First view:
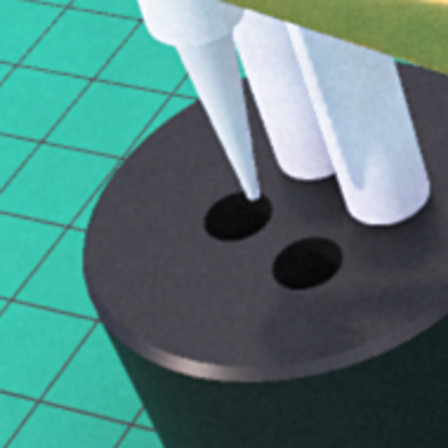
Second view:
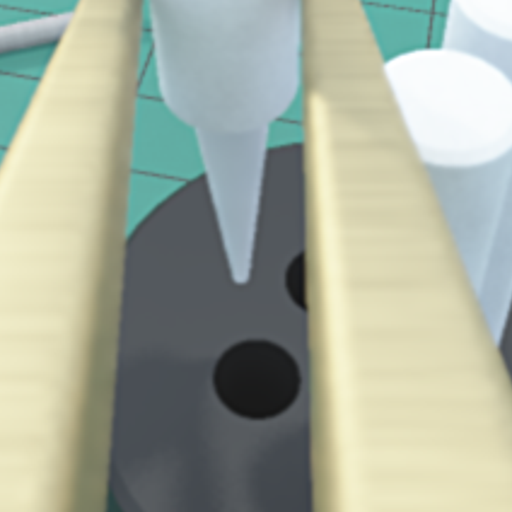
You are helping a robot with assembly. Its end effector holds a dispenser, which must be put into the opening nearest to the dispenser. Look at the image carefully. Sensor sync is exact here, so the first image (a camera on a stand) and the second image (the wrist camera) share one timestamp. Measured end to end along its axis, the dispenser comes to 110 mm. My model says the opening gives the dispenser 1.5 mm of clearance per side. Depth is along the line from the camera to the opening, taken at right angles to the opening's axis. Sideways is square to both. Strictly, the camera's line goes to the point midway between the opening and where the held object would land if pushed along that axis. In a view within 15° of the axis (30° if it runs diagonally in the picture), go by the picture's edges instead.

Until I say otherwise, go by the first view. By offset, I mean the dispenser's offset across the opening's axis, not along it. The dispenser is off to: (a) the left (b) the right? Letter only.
a

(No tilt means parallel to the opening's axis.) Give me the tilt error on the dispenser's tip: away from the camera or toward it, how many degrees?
Away from the camera, 5°

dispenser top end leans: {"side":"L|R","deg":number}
{"side":"R","deg":2}

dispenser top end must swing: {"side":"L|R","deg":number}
{"side":"L","deg":2}
